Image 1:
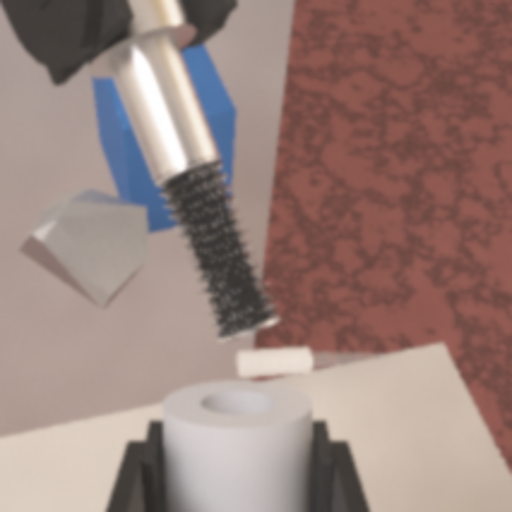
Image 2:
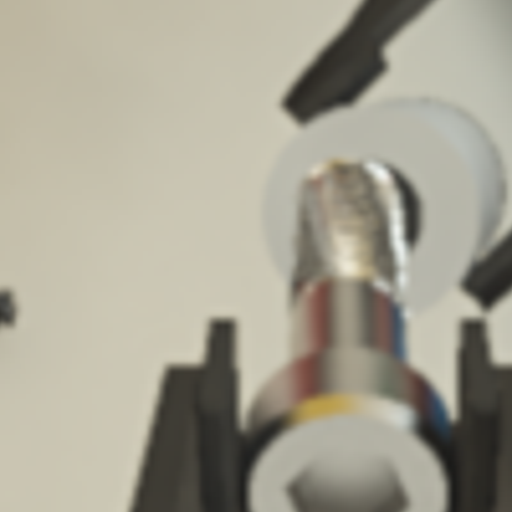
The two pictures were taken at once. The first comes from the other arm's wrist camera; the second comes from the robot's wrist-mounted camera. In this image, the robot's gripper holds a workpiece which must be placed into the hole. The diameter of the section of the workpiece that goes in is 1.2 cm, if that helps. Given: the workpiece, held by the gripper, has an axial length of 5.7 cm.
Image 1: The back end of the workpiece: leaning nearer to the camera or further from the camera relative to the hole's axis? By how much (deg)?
8° further
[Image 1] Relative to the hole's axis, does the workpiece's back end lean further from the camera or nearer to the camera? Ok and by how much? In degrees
8° further
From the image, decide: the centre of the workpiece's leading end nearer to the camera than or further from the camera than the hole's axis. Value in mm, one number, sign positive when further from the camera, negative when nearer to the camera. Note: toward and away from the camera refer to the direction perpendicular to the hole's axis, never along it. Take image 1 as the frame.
-1.8
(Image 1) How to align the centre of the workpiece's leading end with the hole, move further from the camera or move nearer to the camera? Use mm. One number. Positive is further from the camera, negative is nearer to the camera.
1.8
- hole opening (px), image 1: [237, 402]
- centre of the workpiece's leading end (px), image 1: [250, 330]
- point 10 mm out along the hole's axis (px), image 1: [237, 348]
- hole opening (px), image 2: [369, 216]
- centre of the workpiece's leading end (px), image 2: [347, 203]
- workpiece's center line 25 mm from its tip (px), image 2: [347, 310]
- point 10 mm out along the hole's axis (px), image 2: [354, 224]
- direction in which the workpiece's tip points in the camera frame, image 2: [0.02, -0.49, 0.87]
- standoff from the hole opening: 13.6 mm
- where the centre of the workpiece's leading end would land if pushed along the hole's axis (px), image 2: [367, 193]
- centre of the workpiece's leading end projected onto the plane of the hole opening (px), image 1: [249, 405]
